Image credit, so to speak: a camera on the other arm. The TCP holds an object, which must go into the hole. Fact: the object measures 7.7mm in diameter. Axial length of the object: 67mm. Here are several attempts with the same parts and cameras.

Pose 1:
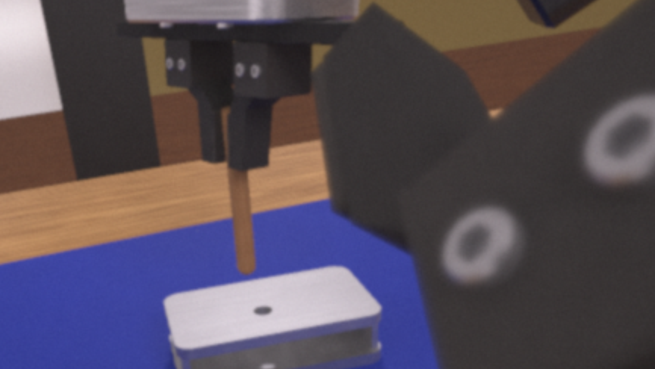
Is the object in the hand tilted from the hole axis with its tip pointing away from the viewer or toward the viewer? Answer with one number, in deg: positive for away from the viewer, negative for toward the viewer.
0

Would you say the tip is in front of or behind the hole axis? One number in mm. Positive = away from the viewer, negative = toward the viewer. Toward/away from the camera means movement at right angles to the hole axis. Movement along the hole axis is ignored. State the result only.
-9.9

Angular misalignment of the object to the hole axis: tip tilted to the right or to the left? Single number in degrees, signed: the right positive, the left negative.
0

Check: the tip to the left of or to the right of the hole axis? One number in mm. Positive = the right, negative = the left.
-5.2

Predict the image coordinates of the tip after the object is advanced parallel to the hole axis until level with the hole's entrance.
[251, 322]

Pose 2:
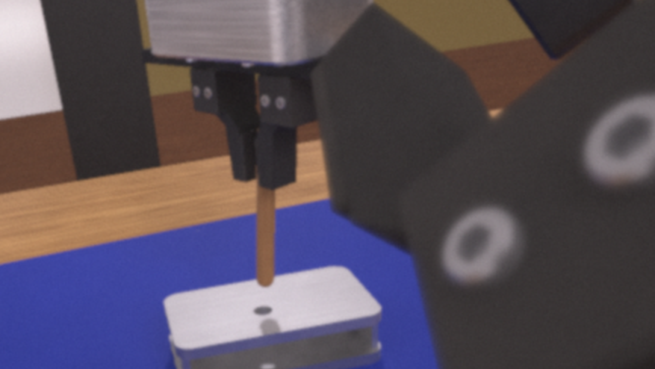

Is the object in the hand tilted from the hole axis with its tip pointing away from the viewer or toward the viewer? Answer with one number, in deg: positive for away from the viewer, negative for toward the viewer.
-4

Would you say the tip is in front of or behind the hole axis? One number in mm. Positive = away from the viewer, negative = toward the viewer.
1.4

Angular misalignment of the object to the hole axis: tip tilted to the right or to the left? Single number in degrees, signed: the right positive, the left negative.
-5

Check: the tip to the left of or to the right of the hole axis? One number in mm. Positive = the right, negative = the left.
1.8

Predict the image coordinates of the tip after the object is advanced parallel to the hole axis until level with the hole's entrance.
[267, 308]
